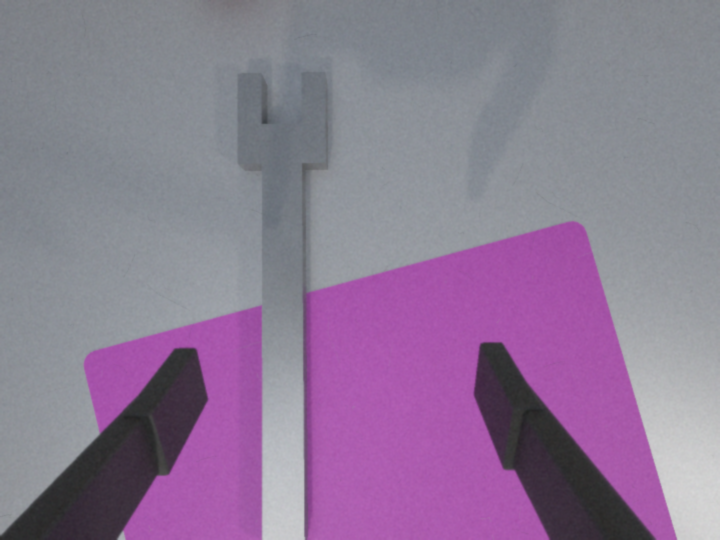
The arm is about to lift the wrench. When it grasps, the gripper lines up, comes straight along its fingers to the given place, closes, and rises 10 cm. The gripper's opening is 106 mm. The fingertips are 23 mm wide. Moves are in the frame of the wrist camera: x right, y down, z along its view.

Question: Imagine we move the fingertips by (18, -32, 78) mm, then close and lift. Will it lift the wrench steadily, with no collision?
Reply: No.

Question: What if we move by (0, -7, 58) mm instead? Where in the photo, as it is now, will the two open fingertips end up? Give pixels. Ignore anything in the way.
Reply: (248, 331) and (442, 328)

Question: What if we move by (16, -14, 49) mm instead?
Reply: (273, 322) and (477, 318)

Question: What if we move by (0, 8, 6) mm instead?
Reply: (210, 390) and (471, 386)
